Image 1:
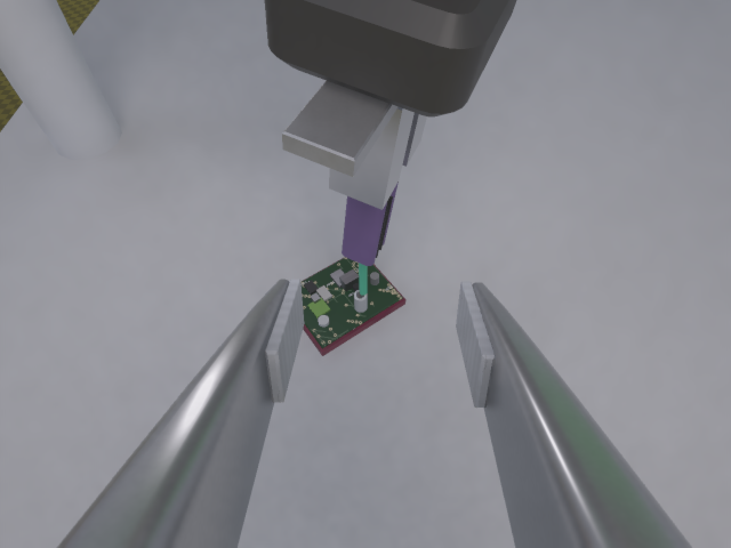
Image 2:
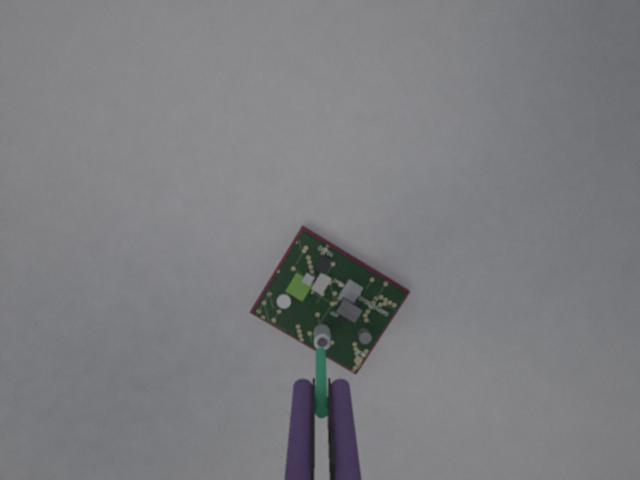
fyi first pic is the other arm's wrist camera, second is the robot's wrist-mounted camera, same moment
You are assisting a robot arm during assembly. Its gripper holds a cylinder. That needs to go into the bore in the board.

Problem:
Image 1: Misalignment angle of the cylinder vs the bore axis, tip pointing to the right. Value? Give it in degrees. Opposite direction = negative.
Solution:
0
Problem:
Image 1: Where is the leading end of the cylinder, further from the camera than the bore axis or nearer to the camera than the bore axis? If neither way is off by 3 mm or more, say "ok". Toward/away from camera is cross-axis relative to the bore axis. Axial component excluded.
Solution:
ok
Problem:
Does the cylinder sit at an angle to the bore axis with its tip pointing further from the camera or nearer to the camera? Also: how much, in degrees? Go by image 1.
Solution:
0°
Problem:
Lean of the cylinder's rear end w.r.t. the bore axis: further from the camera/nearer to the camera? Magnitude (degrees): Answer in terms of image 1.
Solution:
0°
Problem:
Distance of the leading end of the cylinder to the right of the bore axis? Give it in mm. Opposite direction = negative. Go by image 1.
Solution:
1.7
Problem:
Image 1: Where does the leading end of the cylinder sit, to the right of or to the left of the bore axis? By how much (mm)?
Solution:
1.7 mm right
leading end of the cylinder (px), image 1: (363, 292)
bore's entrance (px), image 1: (360, 294)
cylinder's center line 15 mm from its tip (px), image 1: (363, 276)
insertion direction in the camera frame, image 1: [0.01, 0.58, 0.82]
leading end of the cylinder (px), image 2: (320, 351)
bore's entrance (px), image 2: (322, 342)
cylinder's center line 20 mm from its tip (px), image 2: (320, 372)
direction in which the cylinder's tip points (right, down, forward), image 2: [-0.01, -0.13, 0.99]
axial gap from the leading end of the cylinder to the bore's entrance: 4.8 mm
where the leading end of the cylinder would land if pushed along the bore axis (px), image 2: (320, 347)
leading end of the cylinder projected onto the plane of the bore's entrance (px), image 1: (363, 297)
